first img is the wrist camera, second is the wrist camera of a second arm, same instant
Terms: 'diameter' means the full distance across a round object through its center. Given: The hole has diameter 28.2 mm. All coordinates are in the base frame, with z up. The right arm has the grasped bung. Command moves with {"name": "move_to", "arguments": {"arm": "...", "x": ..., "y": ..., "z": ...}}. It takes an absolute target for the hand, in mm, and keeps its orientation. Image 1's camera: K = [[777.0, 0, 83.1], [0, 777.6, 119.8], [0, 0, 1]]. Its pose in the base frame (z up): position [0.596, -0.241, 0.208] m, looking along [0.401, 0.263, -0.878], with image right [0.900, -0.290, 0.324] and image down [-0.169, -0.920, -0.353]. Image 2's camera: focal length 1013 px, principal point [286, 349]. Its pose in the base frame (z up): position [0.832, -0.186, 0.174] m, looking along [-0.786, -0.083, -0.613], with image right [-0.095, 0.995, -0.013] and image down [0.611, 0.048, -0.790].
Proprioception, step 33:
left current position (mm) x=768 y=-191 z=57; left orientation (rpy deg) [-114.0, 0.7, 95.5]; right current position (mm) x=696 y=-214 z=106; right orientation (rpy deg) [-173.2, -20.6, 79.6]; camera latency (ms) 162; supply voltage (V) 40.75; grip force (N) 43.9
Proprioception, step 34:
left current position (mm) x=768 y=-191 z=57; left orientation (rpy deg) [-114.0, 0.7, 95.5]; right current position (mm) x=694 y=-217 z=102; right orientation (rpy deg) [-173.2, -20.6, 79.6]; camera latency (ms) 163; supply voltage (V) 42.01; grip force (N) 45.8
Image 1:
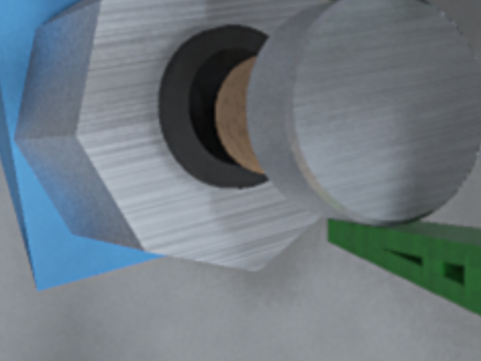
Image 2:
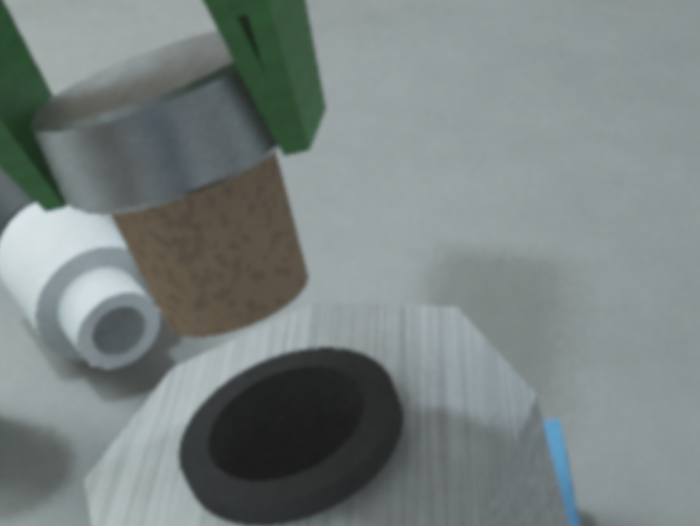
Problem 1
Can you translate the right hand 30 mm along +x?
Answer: {"name": "move_to", "arguments": {"arm": "right", "x": 724, "y": -217, "z": 102}}
